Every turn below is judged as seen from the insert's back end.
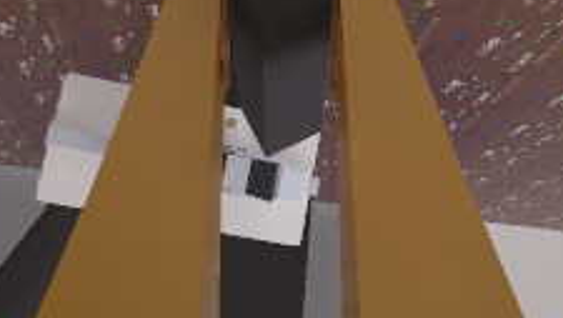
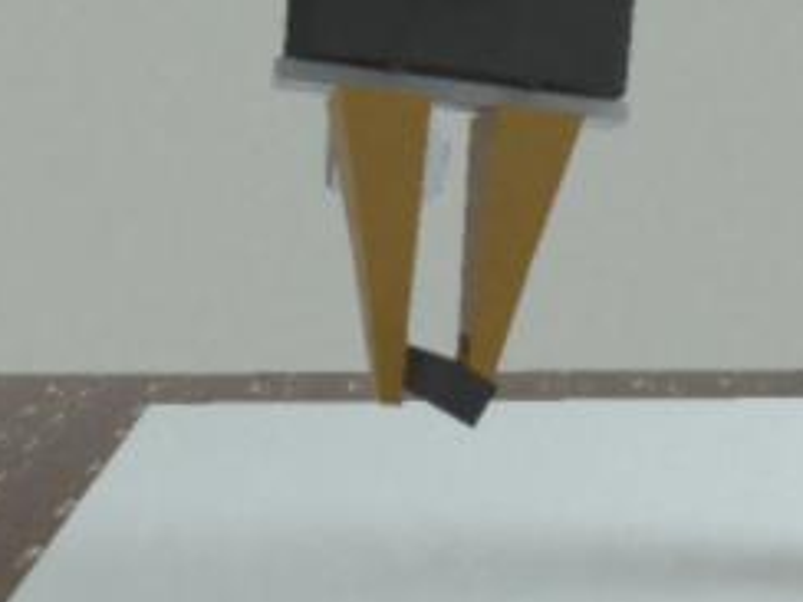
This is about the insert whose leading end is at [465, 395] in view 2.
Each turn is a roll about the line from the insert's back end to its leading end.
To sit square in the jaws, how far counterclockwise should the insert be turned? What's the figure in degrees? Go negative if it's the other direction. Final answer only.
-27
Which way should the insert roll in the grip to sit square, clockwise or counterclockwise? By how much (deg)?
Clockwise, 27 degrees
